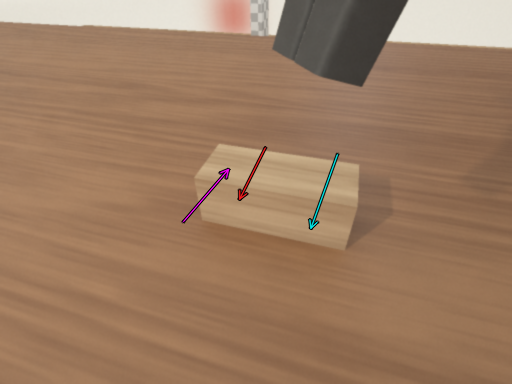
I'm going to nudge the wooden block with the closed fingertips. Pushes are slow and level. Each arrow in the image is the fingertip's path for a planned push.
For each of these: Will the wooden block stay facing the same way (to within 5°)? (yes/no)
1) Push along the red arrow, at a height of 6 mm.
no
